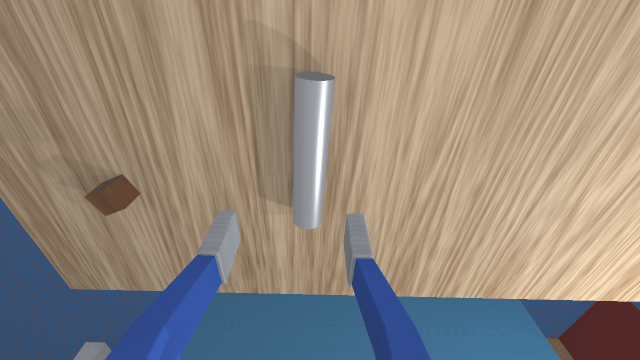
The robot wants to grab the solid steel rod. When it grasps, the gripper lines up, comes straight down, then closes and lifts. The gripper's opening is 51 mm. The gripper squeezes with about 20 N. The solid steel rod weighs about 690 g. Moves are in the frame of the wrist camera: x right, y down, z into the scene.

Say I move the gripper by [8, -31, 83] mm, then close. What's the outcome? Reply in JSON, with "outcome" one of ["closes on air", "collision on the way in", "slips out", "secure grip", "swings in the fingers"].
{"outcome": "closes on air"}

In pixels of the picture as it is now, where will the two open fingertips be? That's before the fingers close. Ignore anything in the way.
[280, 168] and [344, 170]

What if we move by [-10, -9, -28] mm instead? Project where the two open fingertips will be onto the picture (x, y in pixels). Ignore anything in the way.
[188, 214] and [325, 217]

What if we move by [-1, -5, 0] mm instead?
[236, 215] and [342, 217]

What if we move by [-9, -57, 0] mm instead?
[218, 106] and [325, 110]

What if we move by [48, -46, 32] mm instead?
[335, 139] and [419, 141]

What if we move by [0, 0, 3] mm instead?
[240, 224] and [344, 227]

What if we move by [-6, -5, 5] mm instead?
[230, 214] and [332, 216]

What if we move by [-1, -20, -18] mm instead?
[222, 185] and [346, 189]

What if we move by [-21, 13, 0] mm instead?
[194, 252] and [300, 254]
